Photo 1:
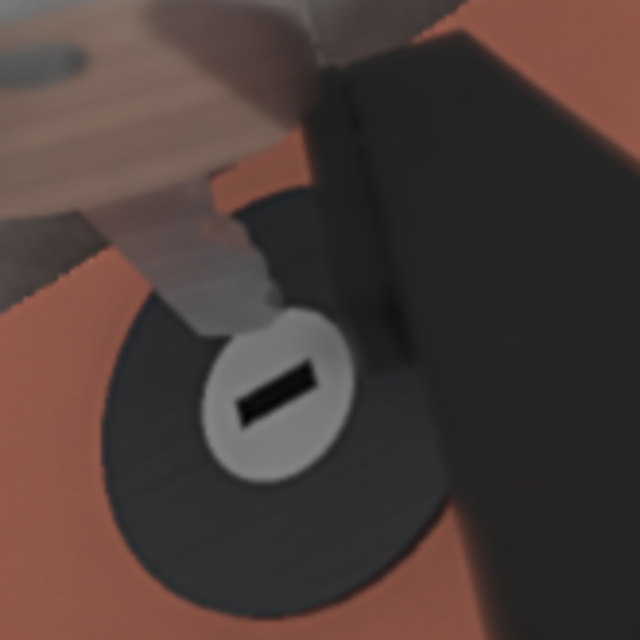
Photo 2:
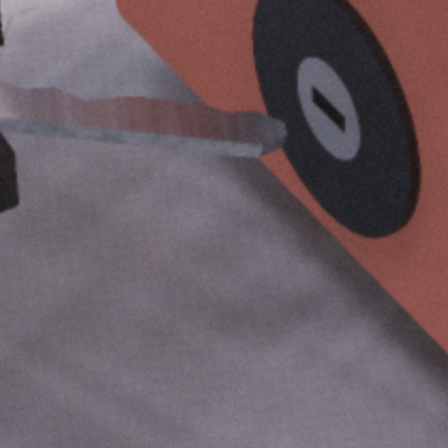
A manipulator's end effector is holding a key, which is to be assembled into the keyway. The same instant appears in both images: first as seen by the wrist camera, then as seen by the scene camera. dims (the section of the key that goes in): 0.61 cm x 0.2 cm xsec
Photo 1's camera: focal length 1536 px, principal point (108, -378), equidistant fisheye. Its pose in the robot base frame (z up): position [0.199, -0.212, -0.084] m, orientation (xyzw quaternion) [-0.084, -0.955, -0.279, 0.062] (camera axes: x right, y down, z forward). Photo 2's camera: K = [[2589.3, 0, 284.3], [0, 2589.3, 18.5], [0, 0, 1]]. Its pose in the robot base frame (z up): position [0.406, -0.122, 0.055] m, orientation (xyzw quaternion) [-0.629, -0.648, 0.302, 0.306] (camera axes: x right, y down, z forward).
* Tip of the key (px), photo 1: (250, 317)
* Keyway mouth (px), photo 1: (276, 394)
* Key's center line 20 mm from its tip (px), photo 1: (186, 236)
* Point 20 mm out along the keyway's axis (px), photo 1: (67, 308)
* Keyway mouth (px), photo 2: (328, 108)
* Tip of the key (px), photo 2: (283, 135)
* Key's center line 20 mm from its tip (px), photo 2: (108, 116)
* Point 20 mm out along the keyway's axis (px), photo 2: (173, 175)
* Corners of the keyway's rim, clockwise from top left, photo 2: (312, 84), (345, 116), (344, 133), (311, 100)
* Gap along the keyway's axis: 4.4 mm
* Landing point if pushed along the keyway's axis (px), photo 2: (316, 120)
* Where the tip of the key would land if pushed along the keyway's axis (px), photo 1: (290, 335)

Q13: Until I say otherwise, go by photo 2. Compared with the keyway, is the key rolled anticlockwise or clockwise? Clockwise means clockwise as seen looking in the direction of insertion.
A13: Clockwise

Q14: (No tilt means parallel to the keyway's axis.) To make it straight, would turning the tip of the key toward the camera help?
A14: No

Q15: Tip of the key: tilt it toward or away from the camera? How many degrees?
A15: Away, 5°

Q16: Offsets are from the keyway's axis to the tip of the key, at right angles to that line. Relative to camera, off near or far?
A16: Far

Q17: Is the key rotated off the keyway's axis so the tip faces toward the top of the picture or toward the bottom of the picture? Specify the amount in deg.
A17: 28° down

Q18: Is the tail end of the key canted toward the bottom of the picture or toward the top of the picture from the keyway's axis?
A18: Up

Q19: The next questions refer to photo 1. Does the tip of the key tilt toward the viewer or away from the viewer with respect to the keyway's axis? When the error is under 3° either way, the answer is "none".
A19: Away

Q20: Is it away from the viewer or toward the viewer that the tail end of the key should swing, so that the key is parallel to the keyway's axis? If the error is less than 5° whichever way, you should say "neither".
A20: Away

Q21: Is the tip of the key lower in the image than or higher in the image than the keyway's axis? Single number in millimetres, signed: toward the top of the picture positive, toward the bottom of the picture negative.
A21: +4.0

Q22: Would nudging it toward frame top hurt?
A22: Yes
